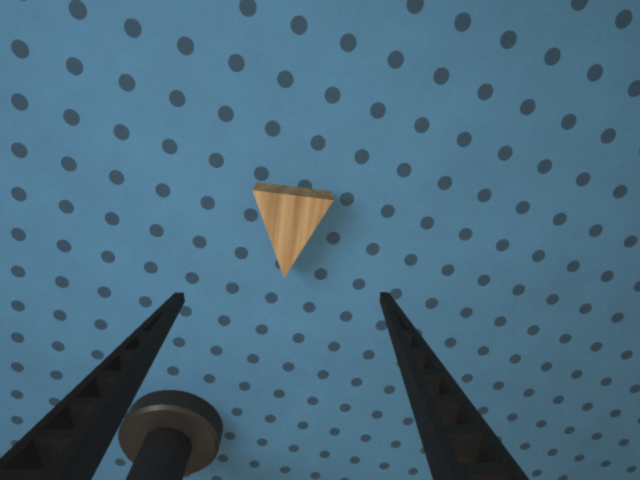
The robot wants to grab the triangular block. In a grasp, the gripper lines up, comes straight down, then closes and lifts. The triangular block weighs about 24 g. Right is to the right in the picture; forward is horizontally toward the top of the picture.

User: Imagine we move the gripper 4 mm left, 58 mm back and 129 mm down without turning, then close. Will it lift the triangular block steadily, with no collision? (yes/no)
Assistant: no
